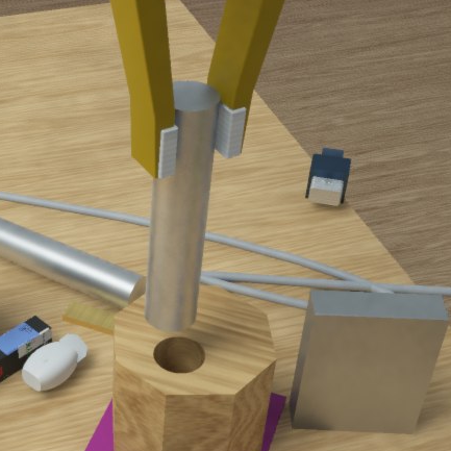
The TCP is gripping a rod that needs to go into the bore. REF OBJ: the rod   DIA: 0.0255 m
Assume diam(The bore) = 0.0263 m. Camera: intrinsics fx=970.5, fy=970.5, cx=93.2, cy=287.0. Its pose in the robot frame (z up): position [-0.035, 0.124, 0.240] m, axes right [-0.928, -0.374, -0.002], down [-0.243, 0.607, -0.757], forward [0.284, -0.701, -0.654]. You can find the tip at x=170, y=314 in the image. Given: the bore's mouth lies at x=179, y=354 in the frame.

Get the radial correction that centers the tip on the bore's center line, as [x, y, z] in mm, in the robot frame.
[-6.3, 0.5, 0.0]
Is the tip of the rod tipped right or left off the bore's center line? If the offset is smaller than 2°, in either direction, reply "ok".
ok
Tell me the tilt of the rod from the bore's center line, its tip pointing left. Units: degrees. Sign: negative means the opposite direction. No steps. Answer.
+1
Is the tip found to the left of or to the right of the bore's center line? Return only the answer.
left
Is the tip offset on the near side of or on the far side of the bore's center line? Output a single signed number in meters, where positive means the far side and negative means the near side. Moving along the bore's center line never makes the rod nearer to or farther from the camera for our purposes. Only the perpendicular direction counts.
+0.0022
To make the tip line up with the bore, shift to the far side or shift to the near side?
near side
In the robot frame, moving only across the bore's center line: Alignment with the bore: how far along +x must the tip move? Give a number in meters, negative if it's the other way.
-0.0063
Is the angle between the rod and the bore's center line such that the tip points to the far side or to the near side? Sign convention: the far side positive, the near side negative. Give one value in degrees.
-1
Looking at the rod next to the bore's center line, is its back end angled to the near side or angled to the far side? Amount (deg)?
1° to the far side
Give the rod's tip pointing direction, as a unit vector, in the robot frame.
[0.01, 0.01, -1.00]
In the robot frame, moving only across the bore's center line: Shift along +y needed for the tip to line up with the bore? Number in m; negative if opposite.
+0.0005
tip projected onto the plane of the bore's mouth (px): x=167, y=350
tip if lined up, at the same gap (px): x=182, y=318
